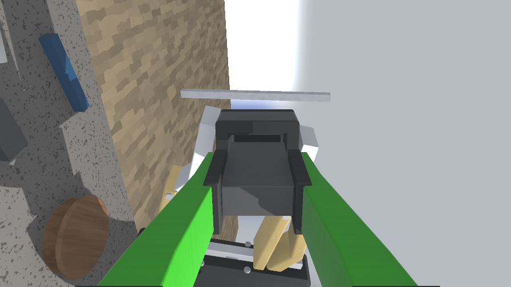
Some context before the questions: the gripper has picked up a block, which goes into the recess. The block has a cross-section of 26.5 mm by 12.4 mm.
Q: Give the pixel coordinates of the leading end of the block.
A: [257, 153]

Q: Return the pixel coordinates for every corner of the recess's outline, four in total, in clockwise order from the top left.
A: [231, 136], [283, 136], [282, 159], [232, 159]

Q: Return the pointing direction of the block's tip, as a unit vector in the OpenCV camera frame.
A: [0.00, -0.32, 0.95]

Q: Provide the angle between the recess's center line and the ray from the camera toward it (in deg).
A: 19

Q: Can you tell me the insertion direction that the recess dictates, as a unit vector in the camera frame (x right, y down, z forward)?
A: [0.00, -0.32, 0.95]

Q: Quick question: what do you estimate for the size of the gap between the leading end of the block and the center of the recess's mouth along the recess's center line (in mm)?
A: 8.0

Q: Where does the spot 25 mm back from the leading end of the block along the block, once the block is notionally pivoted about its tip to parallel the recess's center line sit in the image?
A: [257, 172]

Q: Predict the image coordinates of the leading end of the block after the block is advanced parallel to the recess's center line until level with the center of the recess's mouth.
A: [257, 147]
